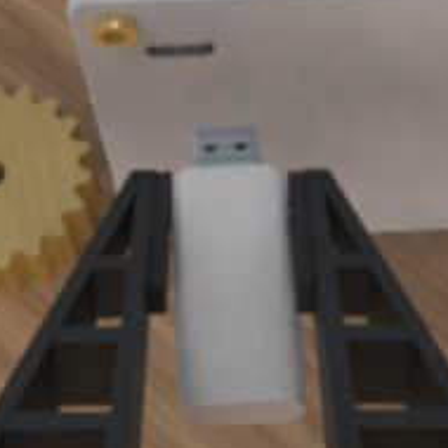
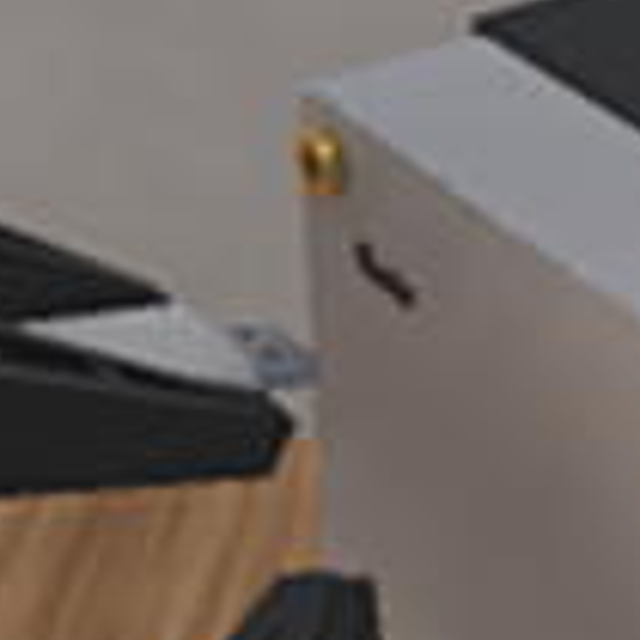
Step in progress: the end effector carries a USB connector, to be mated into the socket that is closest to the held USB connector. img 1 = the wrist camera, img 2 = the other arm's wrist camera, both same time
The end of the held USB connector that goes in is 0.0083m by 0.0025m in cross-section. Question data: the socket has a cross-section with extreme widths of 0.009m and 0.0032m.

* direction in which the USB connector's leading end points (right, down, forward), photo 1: [-0.05, -0.72, 0.69]
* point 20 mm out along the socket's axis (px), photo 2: x=162, y=351
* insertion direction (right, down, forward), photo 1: [-0.04, -0.85, 0.52]
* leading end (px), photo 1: x=224, y=131
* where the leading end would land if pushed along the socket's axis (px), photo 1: x=220, y=49

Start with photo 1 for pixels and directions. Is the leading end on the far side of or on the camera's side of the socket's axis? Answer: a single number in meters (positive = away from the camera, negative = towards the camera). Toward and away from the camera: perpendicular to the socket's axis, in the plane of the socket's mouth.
0.0004
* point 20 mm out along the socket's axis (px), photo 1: x=183, y=195
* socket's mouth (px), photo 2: x=385, y=274
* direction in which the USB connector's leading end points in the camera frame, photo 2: [0.72, -0.08, 0.69]
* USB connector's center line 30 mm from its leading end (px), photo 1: x=239, y=358

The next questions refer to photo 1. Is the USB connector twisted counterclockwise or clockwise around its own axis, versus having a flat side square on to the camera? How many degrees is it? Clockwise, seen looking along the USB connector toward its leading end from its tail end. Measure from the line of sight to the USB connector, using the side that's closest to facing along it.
clockwise, 1°
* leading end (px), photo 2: x=293, y=352

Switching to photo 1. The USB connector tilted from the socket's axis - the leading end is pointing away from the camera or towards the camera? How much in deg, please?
away, 13°

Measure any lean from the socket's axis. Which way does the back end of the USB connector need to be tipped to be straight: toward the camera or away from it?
The back end needs to be tipped away from the camera.
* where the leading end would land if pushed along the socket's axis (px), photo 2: x=420, y=307
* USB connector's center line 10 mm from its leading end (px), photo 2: x=178, y=369
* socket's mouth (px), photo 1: x=180, y=49
